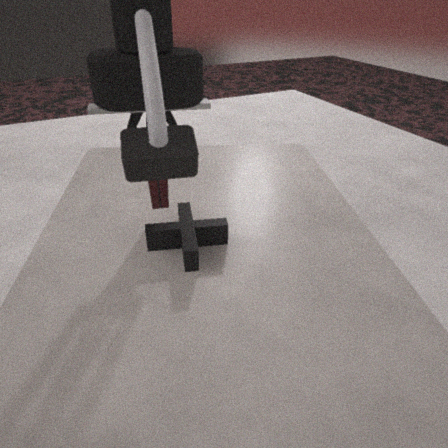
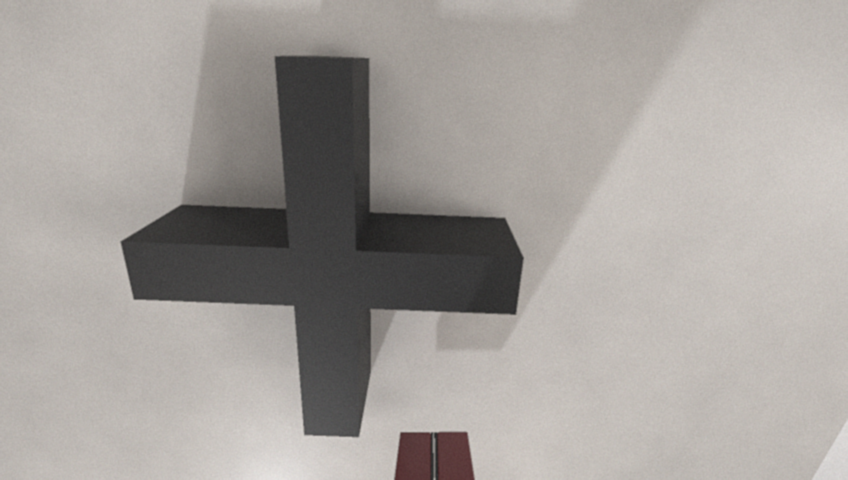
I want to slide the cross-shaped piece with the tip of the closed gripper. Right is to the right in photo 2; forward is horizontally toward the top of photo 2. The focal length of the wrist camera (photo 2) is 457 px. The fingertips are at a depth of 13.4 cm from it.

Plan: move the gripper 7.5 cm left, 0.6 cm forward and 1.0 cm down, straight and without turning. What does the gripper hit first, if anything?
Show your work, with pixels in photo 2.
Path of the gripper's tip: (433, 444) to (192, 403)
Height above the table: 1.6 cm to 0.5 cm
Nothing is in the way.
Answer: Nothing
